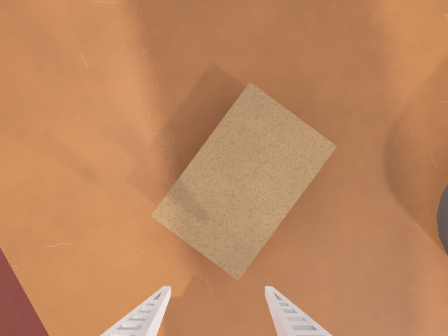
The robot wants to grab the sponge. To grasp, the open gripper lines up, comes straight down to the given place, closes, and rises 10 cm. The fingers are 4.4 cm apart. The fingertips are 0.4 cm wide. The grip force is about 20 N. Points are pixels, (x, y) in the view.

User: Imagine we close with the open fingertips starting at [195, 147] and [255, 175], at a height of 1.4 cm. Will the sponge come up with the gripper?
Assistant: No.
